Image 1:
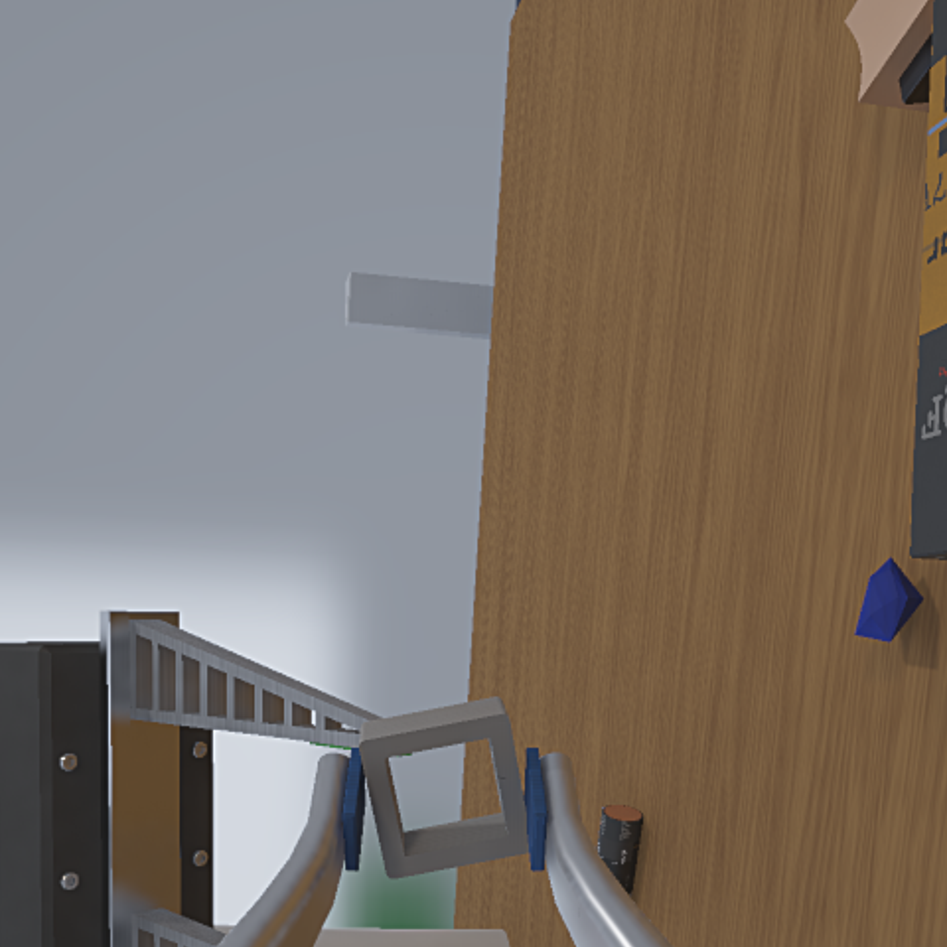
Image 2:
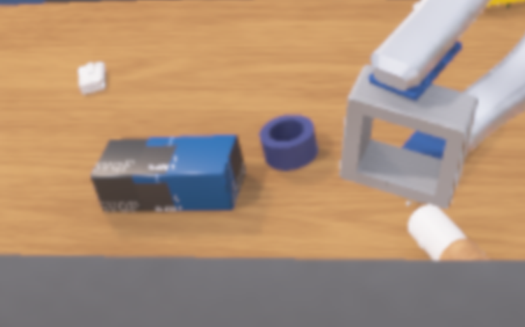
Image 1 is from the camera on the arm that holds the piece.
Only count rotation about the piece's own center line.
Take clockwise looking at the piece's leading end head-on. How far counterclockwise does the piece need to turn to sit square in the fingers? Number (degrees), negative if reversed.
11
